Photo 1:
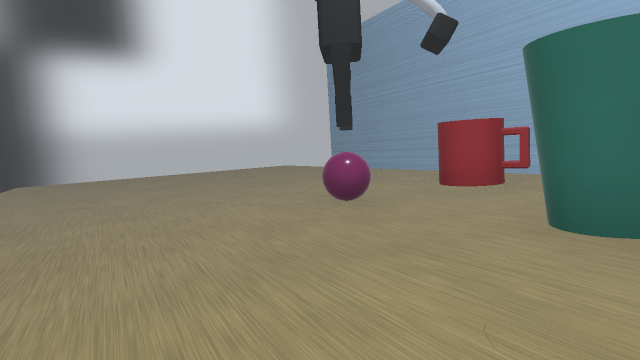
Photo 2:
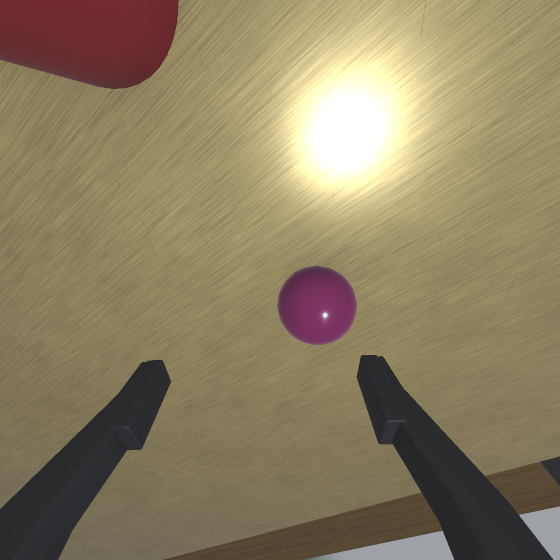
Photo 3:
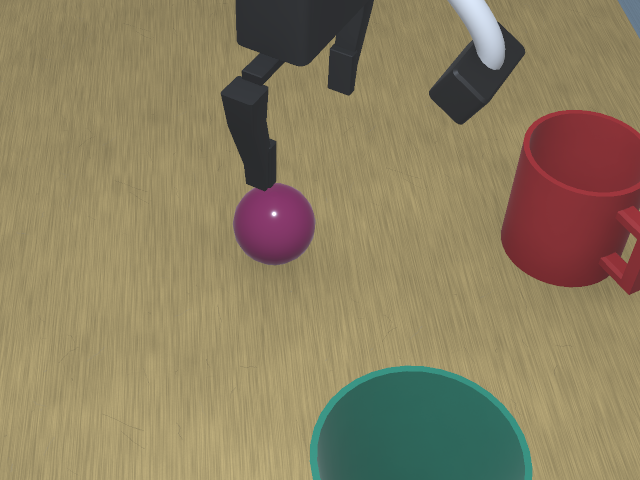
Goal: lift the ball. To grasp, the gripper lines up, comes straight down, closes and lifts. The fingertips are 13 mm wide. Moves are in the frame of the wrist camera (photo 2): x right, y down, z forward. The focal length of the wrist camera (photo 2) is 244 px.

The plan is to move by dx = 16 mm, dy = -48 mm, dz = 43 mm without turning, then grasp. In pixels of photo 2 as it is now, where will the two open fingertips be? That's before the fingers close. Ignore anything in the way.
(223, 271) and (362, 268)

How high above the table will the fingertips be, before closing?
15 mm

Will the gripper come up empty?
Yes
